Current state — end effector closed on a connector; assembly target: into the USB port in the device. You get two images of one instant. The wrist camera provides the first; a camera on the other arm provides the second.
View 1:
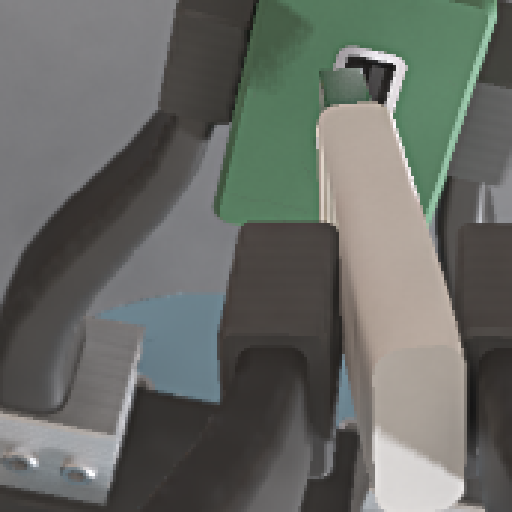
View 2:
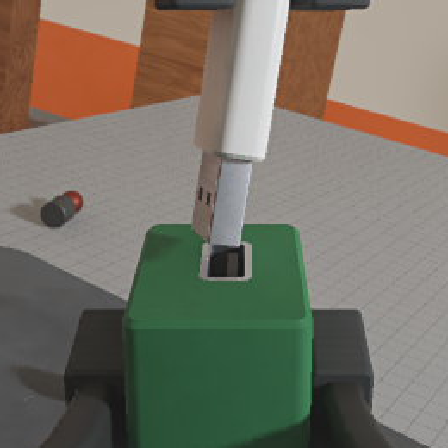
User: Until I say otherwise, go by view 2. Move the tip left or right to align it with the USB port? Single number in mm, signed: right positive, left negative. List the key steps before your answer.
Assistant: Tip at [214, 238], USB port at [226, 260]
Gap along the axis ≈ 3.3 mm
Pushed straight in, it lands at [214, 260]
Its miss has a component of 11.8 px left
Scale that way ≈ 7.1 px/mm
Offset = 11.8 / 7.1 = 1.7 mm
So: 1.7
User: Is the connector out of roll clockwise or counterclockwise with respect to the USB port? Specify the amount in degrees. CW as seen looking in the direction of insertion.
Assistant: 13 degrees counterclockwise
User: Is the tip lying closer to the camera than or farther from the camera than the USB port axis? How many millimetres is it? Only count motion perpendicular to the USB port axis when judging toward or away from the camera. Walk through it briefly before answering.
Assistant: View 2: tip at [214, 238], USB port at [226, 260]
View 1: tip at [341, 120], USB port at [359, 106]
Let g be the gap along the axis, d the offset away from view 2's camera, and s the offset to the right in view 2
s ≈ -1.7 mm
In view 2 it looks 3.1 mm out along the axis: 0.93 g + 0.37 d = 3.1
In view 1 it looks 1.7 mm out along the axis: 0.59 g - 0.8 d + 0.07 s = 1.7
Solving: g = 3.3 mm, d = 0.1 mm
So: 0.1 mm farther
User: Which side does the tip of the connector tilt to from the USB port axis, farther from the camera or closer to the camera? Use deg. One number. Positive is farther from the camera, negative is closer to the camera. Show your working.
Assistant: If it were straight, the connector would be seen about 69° from end-on
It's seen about 81° from end-on
Its rear end leans 81 - 69 = 12° farther from the camera, so its tip points closer to the camera
So: -12
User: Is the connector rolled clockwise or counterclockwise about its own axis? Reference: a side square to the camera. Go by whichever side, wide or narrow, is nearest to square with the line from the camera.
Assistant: Counterclockwise
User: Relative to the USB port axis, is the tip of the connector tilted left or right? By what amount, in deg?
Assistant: 9 degrees left
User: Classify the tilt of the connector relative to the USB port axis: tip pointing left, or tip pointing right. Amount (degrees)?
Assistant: 9 degrees left
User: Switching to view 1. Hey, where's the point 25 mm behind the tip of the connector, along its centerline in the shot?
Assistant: [373, 246]
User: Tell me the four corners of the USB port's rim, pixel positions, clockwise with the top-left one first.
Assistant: [348, 52], [397, 63], [370, 157], [323, 147]
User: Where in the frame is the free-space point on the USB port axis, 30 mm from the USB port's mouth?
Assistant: [334, 303]
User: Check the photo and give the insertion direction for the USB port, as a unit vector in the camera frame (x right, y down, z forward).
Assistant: [0.04, -0.58, 0.81]
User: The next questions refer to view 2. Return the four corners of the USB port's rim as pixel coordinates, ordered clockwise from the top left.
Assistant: [209, 244], [244, 244], [244, 277], [206, 277]
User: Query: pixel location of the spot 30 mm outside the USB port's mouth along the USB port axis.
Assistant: [224, 47]
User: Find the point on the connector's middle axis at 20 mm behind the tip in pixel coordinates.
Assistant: [235, 96]
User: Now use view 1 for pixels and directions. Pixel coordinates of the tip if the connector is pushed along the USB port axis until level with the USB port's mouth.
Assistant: [344, 102]
